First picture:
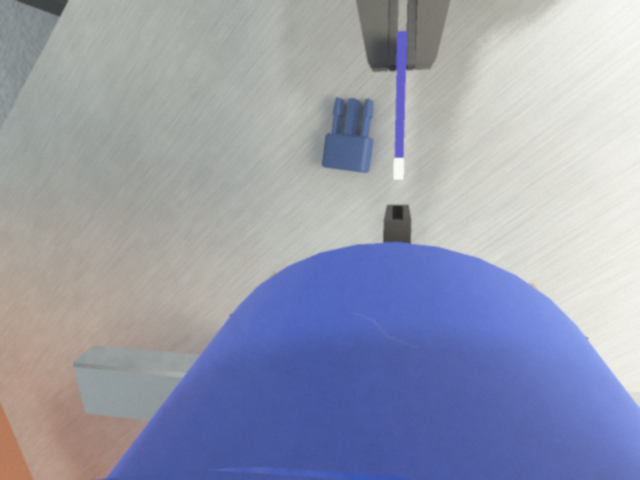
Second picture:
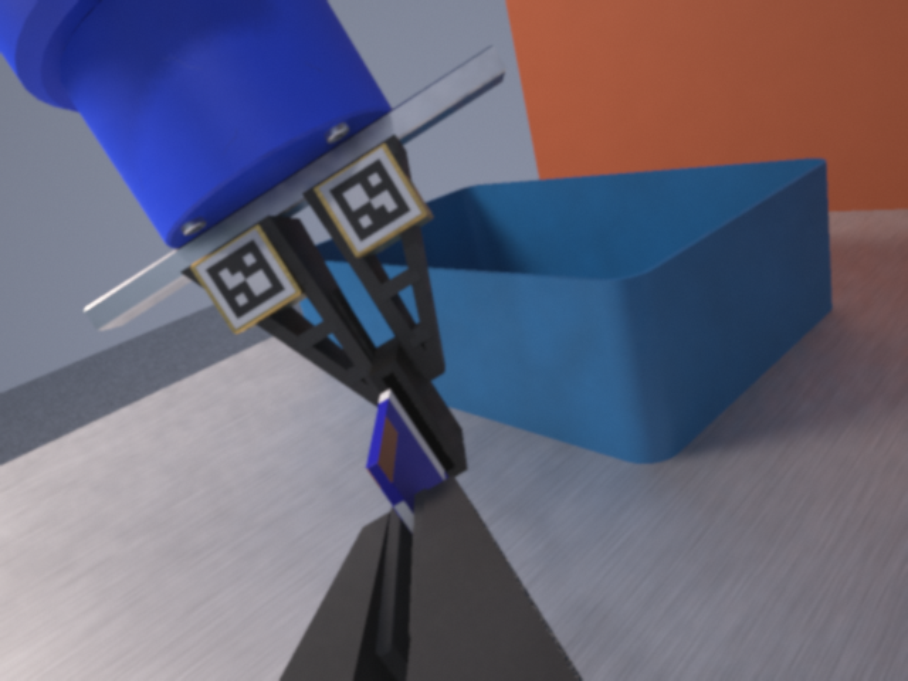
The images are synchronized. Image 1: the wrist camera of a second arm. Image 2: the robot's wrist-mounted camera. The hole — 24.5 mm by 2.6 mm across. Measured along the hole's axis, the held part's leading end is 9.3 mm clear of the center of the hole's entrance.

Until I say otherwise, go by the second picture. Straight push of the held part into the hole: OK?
Yes. It's lined up and straight, so slide it straight in.
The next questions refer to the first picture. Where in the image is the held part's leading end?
[398, 176]
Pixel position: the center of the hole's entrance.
[397, 211]
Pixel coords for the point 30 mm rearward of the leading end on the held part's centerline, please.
[401, 52]
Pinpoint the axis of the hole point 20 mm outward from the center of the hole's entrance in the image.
[399, 133]
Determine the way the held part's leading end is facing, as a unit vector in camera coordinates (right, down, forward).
[0.02, 0.98, 0.20]
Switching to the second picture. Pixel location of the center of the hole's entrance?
[419, 423]
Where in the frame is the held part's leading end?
[418, 441]
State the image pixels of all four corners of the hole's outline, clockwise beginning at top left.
[381, 379], [392, 372], [455, 467], [444, 473]
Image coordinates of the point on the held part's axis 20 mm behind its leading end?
[417, 490]
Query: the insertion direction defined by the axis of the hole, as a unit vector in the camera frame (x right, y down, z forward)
[-0.02, -0.24, 0.97]
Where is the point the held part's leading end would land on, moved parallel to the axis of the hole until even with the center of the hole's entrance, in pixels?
[419, 423]
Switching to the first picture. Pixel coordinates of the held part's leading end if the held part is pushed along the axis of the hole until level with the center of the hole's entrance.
[397, 211]
